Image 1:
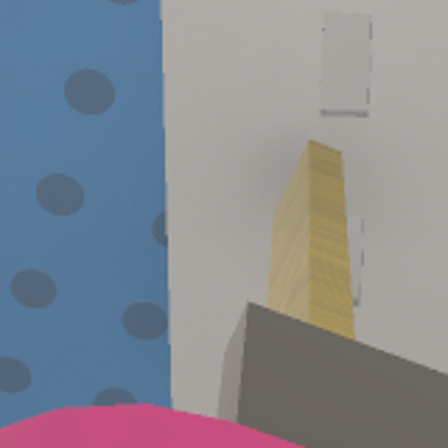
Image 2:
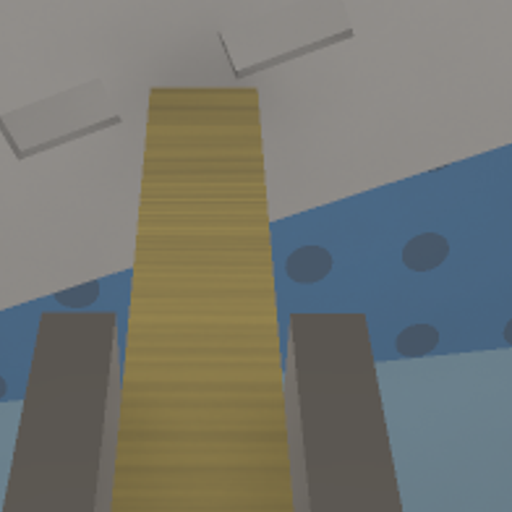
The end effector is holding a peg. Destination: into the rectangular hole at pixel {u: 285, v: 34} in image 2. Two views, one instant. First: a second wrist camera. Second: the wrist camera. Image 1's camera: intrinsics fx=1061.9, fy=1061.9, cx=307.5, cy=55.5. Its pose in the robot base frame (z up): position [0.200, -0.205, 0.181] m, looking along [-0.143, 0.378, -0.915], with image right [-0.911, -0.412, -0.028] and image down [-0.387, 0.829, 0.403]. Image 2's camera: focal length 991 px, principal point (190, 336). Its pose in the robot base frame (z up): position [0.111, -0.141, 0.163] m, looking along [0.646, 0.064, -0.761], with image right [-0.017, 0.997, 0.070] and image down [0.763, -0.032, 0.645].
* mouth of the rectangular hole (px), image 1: (339, 262)
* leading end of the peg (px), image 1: (307, 184)
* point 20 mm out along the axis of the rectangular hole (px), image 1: (339, 339)
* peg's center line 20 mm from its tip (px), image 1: (306, 253)
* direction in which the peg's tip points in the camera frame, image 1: [0.00, -0.33, 0.94]
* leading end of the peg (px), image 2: (203, 105)
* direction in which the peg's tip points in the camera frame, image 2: [0.01, -0.65, 0.76]
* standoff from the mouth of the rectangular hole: 0 mm
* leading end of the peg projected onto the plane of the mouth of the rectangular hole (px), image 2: (203, 104)
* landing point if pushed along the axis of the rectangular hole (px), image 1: (307, 183)
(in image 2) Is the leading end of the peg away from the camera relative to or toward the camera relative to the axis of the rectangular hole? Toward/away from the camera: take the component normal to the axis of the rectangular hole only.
away
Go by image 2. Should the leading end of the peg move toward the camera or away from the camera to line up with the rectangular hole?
toward
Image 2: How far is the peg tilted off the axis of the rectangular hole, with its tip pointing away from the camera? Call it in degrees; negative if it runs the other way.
1
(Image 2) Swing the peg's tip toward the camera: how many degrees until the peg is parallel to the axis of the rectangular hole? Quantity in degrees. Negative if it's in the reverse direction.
1
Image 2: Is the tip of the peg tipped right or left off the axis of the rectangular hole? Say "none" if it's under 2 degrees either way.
none
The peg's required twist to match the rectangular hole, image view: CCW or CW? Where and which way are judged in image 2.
CCW
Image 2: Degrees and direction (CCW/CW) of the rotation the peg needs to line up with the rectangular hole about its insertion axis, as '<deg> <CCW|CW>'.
22 CCW
